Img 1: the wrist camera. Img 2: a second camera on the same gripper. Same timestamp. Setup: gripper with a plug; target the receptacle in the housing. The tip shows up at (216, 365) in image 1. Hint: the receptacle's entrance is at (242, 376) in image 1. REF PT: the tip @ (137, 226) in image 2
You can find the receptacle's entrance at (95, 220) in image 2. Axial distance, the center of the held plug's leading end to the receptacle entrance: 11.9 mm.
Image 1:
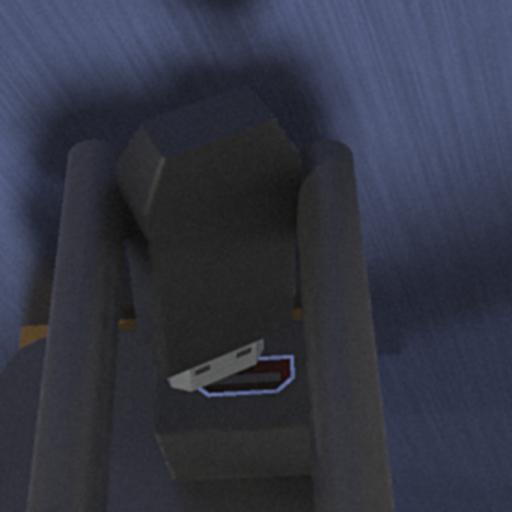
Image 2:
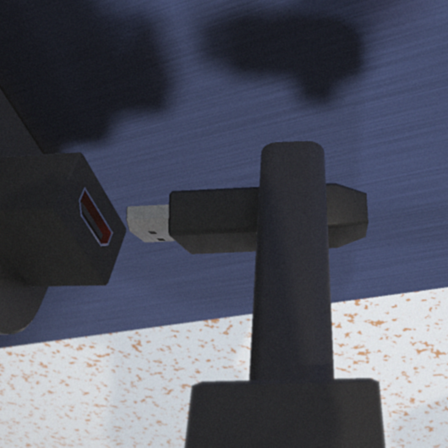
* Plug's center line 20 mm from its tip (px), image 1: (213, 278)
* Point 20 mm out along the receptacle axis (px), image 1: (228, 309)
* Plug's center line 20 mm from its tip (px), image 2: (232, 222)
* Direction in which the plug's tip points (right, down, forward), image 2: [-1.00, 0.05, 0.06]
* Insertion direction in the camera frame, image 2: [-0.98, 0.03, 0.19]
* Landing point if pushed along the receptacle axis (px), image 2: (84, 228)
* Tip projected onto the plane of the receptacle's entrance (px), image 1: (226, 402)

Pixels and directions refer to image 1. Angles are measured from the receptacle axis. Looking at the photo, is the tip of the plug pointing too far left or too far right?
It's pointing too far left.

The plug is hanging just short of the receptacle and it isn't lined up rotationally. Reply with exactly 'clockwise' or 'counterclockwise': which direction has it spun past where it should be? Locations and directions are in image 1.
counterclockwise

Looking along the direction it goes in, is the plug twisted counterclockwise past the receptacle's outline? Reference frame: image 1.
Yes.

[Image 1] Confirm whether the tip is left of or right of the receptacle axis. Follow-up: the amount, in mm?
3.2 mm left

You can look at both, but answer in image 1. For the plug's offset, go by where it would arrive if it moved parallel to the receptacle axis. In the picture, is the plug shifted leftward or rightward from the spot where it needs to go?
It's shifted leftward.

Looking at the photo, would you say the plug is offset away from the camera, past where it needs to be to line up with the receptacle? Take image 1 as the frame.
No

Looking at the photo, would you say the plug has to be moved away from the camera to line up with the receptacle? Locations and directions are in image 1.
Yes

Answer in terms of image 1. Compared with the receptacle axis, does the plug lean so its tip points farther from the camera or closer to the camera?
Closer

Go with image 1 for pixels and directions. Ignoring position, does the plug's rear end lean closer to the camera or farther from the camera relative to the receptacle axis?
Farther

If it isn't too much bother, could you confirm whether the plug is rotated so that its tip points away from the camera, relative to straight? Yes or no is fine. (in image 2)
No

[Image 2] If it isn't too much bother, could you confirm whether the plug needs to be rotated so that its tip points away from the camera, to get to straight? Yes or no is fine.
Yes
